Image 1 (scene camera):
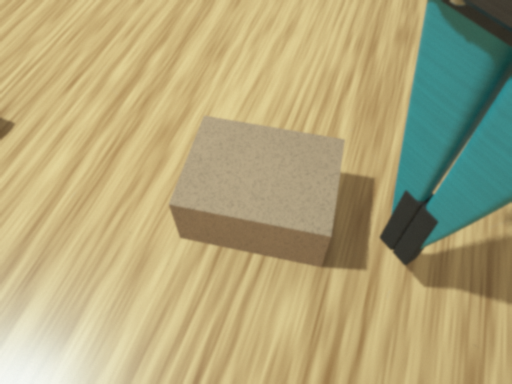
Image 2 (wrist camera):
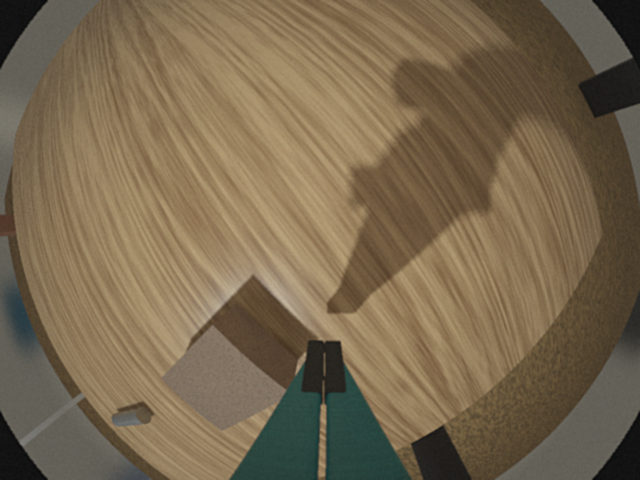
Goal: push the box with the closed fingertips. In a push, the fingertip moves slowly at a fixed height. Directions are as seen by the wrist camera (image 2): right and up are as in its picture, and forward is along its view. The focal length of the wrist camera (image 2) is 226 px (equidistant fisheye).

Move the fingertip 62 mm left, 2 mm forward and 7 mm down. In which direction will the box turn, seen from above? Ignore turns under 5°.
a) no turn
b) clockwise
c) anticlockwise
c
